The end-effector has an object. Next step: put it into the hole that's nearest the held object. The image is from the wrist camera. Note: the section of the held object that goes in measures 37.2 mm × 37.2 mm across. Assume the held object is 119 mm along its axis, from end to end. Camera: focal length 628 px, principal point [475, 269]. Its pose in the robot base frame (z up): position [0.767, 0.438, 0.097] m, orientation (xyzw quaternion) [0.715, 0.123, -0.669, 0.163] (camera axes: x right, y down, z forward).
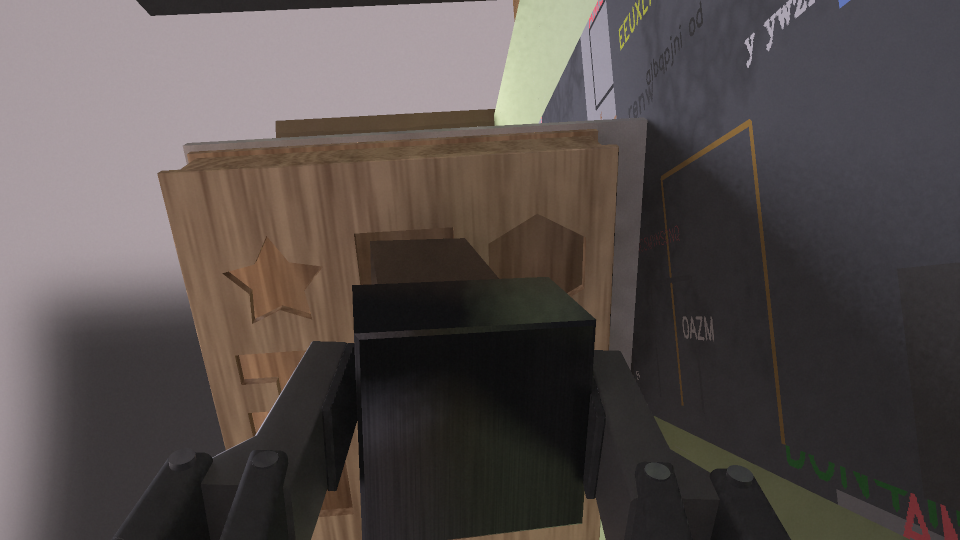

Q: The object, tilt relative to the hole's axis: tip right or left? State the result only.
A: Left
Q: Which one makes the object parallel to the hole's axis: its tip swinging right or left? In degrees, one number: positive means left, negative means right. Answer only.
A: -7
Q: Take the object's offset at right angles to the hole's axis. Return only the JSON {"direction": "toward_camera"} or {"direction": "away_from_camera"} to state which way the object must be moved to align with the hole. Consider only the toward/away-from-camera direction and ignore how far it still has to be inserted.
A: {"direction": "away_from_camera"}
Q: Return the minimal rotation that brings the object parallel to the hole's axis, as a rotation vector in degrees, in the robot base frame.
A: [0, -7, -7]
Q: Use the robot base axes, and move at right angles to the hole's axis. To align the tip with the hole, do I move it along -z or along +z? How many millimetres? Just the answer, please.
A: 4.7 mm +z
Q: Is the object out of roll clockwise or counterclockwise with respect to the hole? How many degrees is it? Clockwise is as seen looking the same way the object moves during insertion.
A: 4 deg clockwise
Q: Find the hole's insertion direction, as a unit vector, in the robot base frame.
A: [-1.00, 0.00, 0.00]
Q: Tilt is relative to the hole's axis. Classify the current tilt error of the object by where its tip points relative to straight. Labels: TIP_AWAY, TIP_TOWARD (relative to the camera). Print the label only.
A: TIP_AWAY
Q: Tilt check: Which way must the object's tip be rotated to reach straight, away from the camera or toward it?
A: The tip must be rotated 8° toward the camera.
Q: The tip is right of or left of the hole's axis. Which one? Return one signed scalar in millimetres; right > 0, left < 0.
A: 4.5
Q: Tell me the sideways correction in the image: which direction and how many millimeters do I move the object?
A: Left, 4.5 mm
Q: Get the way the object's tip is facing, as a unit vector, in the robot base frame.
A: [-0.98, -0.13, 0.13]
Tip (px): [418, 285]
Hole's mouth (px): [407, 275]
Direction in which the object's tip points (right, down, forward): [-0.20, -0.26, 0.94]
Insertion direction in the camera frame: [-0.08, -0.39, 0.92]
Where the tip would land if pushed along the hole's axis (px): [418, 271]
